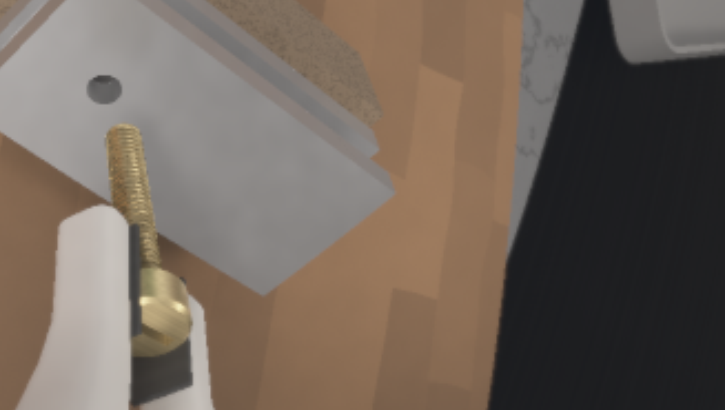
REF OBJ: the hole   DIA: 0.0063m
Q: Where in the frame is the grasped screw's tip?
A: (123, 137)

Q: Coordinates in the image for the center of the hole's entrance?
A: (104, 89)

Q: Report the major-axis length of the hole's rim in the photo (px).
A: 36 px

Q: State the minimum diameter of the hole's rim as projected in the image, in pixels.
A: 29 px

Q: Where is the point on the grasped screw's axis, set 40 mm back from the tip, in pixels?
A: (146, 318)

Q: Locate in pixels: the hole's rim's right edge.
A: (122, 89)

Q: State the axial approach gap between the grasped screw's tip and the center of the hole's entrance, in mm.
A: 15 mm

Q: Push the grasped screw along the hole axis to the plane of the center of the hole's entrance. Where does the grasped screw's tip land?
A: (121, 83)

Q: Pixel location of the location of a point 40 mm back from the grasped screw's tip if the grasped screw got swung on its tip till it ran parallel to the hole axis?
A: (128, 325)

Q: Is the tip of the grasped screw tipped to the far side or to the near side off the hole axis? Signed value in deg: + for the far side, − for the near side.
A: +1.7

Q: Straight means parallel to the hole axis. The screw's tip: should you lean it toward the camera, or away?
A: toward

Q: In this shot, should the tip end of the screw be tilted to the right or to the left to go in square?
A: It should be tilted to the right.

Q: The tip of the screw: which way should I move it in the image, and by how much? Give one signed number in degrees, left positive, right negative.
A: -3.4°

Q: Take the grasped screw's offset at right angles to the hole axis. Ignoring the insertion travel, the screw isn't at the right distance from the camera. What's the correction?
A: Move it farther from the camera.
